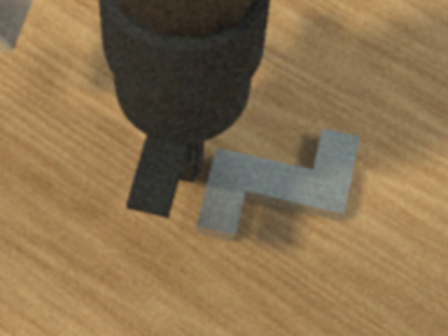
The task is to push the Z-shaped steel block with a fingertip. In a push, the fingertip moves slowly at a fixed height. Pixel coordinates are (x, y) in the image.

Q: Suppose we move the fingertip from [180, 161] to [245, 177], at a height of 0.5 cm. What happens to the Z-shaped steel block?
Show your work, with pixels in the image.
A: In the image, it goes mostly right.
The center of mass is at [278, 184].
The push's line passes through the center of mass.
Pushing right, through the center of mass, slides it with almost no turn.
Answer: It slides along with almost no turn.
